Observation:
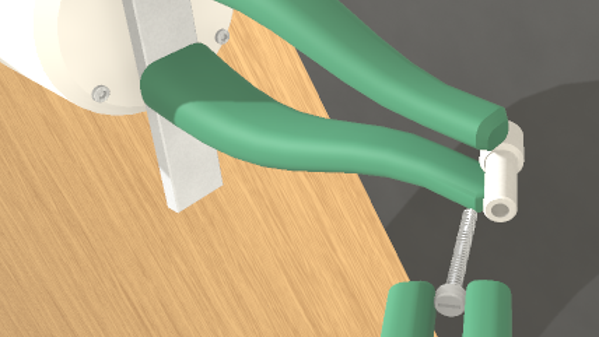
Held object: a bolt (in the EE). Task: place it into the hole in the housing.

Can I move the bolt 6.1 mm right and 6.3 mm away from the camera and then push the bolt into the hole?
No. Tilt the bolt's tail end 6 degrees right, pivoting on its tip. Then make that move, and slide it straight in.
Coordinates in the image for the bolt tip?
x=470, y=214
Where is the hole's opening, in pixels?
x=500, y=210
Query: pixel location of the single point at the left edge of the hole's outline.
x=491, y=210
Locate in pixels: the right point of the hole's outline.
x=509, y=210
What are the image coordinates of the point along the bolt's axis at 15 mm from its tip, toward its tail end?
x=458, y=267
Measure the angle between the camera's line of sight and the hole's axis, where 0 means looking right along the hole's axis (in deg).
40
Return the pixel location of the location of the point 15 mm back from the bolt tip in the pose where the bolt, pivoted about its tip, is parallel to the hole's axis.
x=466, y=267
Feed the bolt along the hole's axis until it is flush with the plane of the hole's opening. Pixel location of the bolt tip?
x=472, y=185
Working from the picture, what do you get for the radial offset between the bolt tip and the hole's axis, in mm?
8.7
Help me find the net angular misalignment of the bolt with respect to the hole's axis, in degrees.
6
